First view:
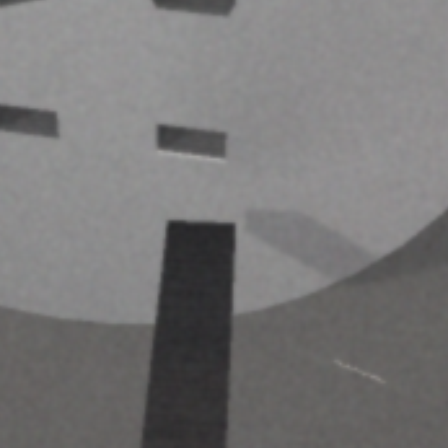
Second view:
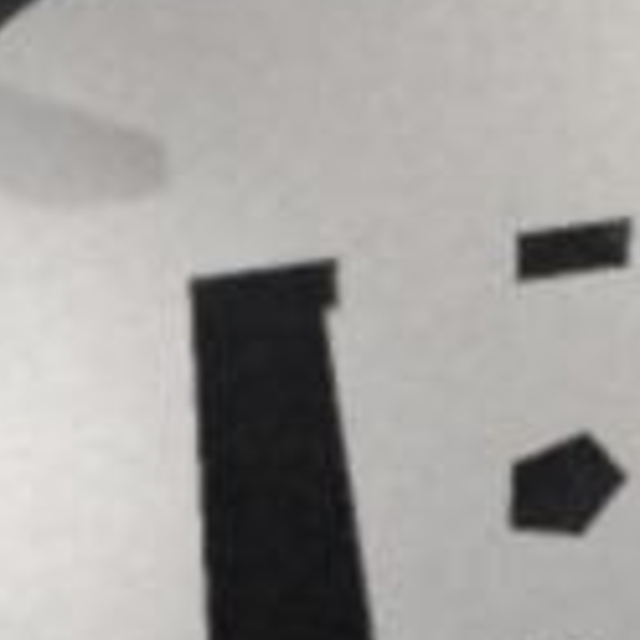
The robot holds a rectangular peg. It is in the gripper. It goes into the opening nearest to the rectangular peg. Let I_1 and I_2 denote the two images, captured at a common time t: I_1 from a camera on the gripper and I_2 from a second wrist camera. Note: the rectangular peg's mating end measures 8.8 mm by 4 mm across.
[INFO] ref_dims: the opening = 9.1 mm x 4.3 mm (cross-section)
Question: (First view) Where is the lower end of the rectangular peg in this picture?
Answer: [201, 231]
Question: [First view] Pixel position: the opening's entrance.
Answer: [191, 143]
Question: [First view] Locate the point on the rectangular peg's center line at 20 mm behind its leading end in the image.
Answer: [192, 346]
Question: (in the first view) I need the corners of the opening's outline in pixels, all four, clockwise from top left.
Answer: [157, 125], [225, 134], [224, 160], [158, 151]
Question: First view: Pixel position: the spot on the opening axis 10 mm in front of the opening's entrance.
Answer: [174, 189]
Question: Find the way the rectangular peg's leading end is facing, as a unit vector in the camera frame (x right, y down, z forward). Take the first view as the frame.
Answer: [0.06, -0.67, 0.74]
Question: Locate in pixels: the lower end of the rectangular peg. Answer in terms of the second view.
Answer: [254, 295]
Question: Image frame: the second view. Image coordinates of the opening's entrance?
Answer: [277, 293]
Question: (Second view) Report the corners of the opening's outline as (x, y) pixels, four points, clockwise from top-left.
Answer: [215, 277], [337, 259], [338, 308], [217, 326]
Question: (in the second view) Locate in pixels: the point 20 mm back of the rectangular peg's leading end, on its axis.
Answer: [272, 471]
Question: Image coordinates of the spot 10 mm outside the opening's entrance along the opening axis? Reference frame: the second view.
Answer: [307, 366]
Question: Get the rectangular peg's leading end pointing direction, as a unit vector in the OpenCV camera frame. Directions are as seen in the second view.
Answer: [-0.11, -0.47, 0.88]
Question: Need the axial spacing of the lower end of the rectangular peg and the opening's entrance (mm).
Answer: 10
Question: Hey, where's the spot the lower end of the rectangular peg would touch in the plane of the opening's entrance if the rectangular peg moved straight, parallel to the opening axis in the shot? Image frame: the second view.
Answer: [226, 224]
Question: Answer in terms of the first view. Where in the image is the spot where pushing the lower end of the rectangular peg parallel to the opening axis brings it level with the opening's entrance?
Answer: [216, 184]
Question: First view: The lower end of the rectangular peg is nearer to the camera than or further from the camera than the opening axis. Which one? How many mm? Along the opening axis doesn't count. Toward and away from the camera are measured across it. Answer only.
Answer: 5 mm further
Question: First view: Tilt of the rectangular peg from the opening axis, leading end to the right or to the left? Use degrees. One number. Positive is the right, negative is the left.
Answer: -9
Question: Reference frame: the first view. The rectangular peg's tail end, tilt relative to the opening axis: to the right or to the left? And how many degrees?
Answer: 9 degrees right
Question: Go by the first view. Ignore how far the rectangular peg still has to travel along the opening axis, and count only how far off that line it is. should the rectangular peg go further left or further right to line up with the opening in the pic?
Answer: further left
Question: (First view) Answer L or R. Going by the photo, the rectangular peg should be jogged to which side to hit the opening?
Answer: L
